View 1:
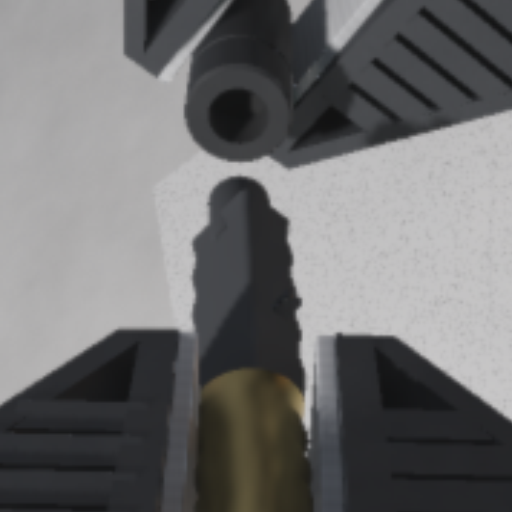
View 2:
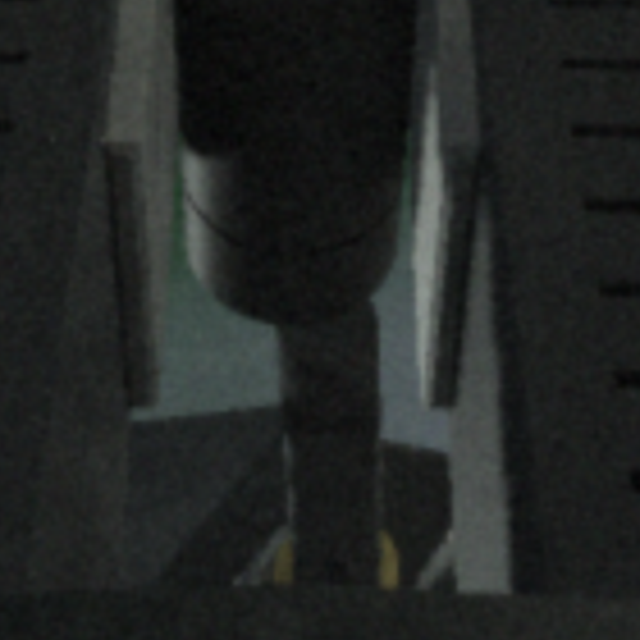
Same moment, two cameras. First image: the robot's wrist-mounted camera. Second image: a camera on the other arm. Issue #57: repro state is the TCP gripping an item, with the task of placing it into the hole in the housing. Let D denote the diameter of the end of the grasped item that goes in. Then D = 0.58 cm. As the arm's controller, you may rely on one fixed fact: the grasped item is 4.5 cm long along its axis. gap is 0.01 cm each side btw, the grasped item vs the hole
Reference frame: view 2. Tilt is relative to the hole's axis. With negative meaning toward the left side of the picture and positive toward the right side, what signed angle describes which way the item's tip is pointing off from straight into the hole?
-2.5°
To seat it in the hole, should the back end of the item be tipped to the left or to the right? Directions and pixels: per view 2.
left
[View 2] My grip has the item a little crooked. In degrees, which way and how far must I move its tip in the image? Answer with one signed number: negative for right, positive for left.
-2.5°
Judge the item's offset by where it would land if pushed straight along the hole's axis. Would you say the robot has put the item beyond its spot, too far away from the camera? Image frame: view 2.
Yes
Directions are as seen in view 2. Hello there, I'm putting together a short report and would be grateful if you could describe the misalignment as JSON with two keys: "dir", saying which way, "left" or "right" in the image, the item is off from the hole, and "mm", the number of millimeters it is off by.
{"dir": "right", "mm": 1.9}
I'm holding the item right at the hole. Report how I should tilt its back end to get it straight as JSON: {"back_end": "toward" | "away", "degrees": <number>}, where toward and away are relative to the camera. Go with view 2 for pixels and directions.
{"back_end": "away", "degrees": 2.0}
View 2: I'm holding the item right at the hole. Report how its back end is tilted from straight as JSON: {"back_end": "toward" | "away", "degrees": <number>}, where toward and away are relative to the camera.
{"back_end": "toward", "degrees": 2.0}
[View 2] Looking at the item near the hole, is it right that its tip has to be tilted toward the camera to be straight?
Yes
